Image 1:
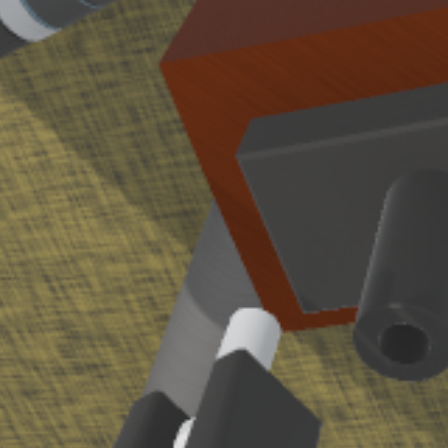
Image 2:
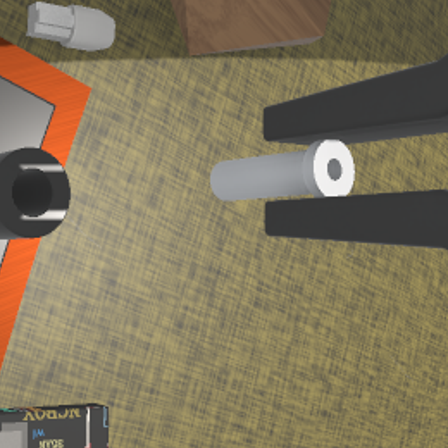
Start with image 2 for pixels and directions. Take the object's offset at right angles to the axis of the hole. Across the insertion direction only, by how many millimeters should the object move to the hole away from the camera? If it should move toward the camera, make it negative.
-22.7 mm
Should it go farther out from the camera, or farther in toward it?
Farther in toward the camera, 22.7 mm.
